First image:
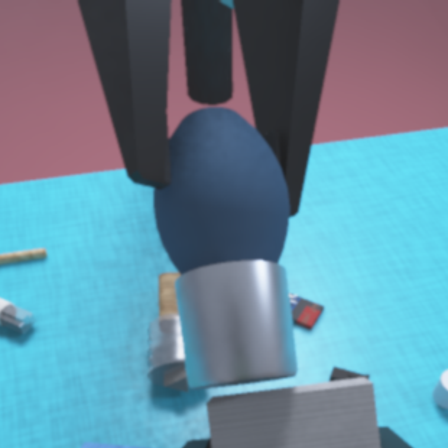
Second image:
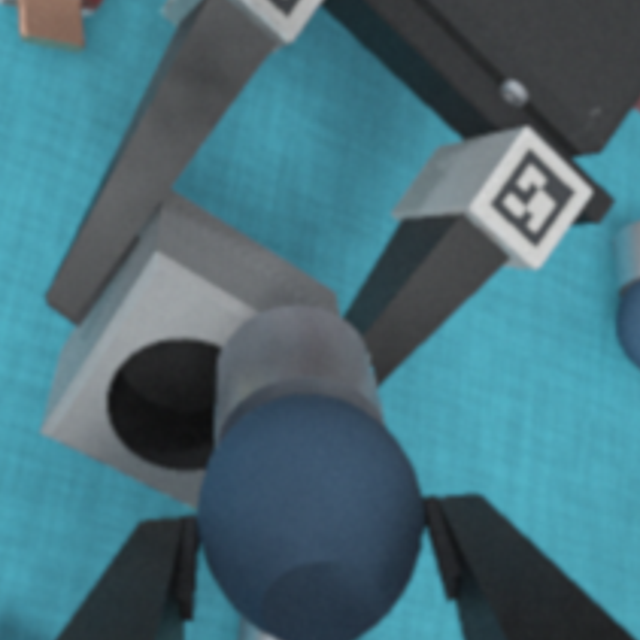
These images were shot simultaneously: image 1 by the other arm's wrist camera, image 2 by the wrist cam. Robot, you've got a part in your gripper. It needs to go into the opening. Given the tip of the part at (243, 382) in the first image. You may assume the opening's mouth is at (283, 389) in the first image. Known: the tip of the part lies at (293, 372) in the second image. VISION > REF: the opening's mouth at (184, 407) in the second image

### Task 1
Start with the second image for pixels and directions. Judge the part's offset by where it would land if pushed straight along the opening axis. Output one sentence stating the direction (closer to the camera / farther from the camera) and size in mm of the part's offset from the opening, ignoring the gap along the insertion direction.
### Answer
The part is 7.2 mm closer to the camera.
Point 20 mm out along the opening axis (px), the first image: (274, 310)
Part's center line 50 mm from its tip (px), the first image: (214, 152)
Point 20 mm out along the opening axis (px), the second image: (180, 477)
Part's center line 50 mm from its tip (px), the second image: (317, 576)
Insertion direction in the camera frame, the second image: [-0.06, -0.59, 0.80]
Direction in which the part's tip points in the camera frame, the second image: [-0.06, -0.59, 0.80]
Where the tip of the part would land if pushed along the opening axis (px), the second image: (292, 366)
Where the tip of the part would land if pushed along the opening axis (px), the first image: (245, 392)
